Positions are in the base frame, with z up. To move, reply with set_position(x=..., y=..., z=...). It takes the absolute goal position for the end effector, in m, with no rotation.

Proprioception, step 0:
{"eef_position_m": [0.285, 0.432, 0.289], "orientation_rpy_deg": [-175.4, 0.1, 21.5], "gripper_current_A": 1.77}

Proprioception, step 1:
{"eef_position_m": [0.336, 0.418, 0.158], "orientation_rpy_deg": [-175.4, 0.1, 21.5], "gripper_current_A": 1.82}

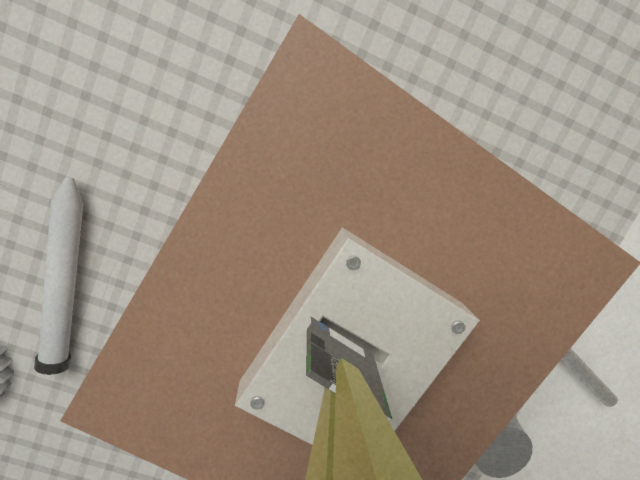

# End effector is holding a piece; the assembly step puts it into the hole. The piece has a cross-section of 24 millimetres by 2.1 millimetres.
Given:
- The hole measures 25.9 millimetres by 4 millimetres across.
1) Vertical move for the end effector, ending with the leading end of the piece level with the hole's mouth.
set_position(x=0.336, y=0.418, z=0.155)
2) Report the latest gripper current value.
1.82 A
